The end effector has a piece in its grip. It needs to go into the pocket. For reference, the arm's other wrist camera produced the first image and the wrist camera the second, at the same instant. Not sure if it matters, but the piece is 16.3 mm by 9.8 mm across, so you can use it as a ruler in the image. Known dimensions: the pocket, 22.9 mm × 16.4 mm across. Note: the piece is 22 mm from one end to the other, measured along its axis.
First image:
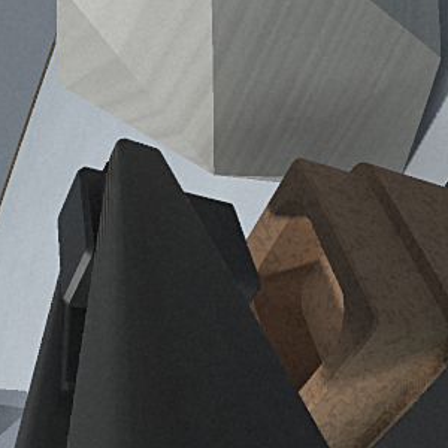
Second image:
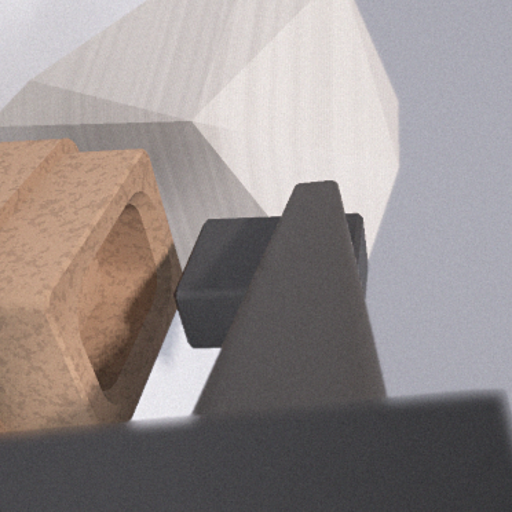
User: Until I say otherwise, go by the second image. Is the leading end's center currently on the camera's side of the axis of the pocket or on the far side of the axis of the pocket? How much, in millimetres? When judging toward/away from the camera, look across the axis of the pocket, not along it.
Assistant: 3 mm to the far side
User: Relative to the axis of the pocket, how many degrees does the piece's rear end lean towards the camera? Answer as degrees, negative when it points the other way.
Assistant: 0
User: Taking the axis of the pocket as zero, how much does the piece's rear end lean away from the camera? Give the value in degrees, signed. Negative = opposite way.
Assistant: 0
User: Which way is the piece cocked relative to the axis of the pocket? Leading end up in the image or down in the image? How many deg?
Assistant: 0 deg
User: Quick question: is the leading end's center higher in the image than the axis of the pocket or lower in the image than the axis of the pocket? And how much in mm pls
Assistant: 1 mm higher
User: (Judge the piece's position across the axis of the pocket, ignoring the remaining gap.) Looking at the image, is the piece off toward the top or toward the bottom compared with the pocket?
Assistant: It's off toward the top of the image.
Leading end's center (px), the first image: (232, 268)
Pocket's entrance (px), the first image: (284, 298)
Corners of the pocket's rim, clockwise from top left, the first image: (290, 198), (344, 319), (276, 405), (238, 282)
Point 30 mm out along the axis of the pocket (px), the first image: (66, 253)
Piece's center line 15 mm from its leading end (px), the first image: (125, 244)
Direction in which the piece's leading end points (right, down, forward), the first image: [0.92, 0.25, 0.30]
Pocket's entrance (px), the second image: (131, 292)
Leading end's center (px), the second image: (196, 281)
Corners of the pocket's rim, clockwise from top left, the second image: (144, 190), (172, 283), (117, 406), (76, 304)
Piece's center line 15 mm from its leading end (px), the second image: (308, 277)
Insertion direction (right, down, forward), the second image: [-0.99, 0.05, 0.11]
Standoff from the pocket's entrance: 8 mm
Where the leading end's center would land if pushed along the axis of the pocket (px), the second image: (141, 283)
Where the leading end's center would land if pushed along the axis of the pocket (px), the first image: (282, 278)
